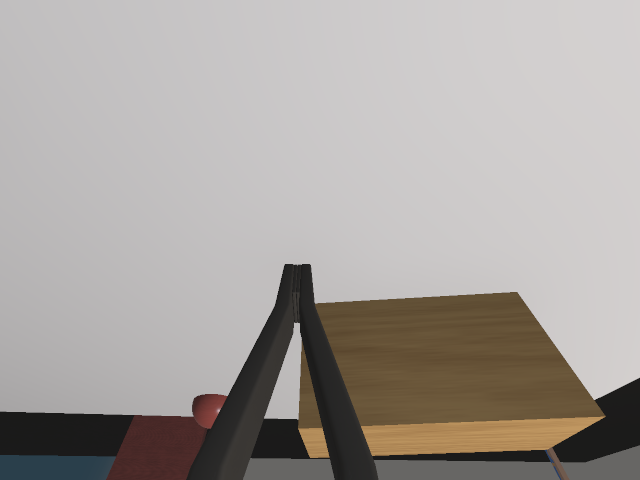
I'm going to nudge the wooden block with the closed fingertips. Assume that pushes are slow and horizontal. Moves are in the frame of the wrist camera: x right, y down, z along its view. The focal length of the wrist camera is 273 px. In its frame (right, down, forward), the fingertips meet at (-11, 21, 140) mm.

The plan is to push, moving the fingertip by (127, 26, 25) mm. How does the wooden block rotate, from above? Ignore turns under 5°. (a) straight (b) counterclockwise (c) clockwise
c

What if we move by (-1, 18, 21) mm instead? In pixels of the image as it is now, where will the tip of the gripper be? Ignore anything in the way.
(300, 305)

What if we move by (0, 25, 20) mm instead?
(301, 318)

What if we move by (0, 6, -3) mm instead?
(298, 292)

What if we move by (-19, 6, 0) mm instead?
(262, 292)
